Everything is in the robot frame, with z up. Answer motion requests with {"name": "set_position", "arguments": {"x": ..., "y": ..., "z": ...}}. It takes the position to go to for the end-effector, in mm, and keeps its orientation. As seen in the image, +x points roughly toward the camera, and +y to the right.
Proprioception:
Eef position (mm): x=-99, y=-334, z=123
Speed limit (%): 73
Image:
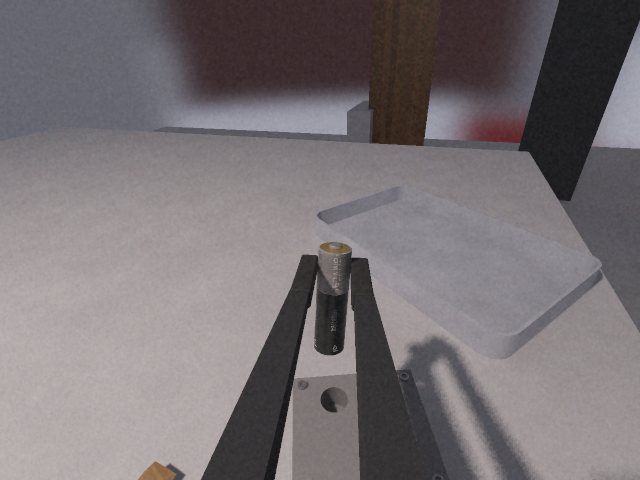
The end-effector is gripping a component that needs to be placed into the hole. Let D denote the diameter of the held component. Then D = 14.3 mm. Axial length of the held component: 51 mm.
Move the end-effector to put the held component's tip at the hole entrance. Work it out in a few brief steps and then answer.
Now at x=-99, y=-334, z=123
Move by x=-1, y=2, z=-43
x: -99 - 1 = -100
y: -334 + 2 = -332
z: 123 - 43 = 80
So: {"name": "set_position", "arguments": {"x": -100, "y": -332, "z": 80}}
